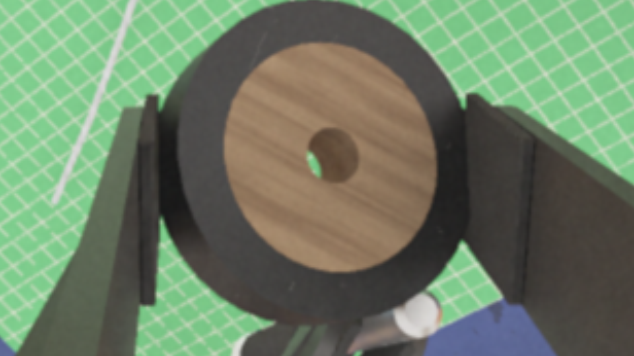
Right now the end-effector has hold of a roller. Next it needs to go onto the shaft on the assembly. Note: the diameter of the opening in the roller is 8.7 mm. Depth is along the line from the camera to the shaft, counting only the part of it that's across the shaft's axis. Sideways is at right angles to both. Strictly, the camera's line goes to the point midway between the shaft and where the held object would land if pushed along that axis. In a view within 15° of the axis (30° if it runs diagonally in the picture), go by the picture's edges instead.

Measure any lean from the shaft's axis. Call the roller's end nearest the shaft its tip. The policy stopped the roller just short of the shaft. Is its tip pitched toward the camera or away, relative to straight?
Its tip is pitched toward the camera.
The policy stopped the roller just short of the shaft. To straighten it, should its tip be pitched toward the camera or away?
Its tip should be pitched away from the camera.
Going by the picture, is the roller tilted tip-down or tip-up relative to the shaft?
tip-up
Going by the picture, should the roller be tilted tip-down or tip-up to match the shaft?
tip-down
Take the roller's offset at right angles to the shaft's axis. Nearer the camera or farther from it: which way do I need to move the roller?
Farther from it.
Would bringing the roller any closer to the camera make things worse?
Yes
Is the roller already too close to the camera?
Yes
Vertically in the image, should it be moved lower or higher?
Lower
